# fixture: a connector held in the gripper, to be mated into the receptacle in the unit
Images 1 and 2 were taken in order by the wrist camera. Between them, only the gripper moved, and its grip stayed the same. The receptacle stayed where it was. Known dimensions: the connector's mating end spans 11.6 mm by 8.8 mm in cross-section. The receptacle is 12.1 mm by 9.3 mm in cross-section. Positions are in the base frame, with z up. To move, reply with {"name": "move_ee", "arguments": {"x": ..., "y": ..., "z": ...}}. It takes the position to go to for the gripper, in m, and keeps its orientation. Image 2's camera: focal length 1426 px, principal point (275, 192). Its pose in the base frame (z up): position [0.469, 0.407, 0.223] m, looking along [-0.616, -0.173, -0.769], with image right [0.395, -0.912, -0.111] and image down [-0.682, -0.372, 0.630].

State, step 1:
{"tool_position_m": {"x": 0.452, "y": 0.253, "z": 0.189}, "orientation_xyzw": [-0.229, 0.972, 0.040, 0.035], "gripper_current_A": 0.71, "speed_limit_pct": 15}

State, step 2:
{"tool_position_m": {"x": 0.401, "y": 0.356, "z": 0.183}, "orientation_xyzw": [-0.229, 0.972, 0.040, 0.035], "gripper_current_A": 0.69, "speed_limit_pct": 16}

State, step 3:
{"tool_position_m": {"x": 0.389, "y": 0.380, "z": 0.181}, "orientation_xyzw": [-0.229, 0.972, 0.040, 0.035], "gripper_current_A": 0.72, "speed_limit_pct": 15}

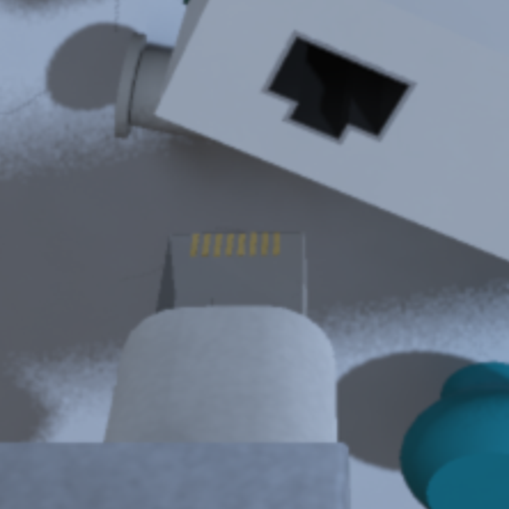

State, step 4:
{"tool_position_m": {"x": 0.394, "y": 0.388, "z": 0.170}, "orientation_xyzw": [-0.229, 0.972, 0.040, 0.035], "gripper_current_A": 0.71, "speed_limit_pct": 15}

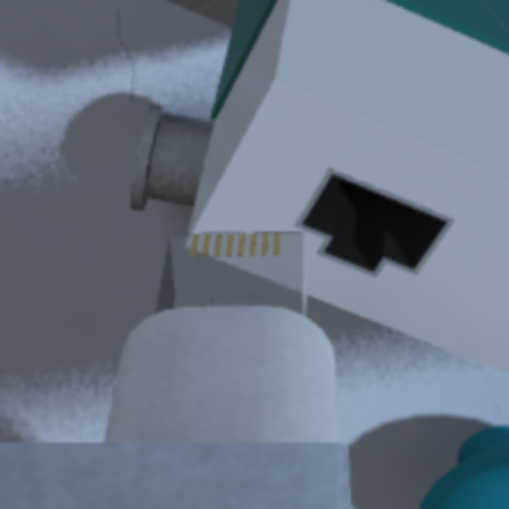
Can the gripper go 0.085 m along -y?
{"name": "move_ee", "arguments": {"x": 0.394, "y": 0.303, "z": 0.170}}
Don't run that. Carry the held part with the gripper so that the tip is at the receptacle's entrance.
{"name": "move_ee", "arguments": {"x": 0.394, "y": 0.376, "z": 0.158}}
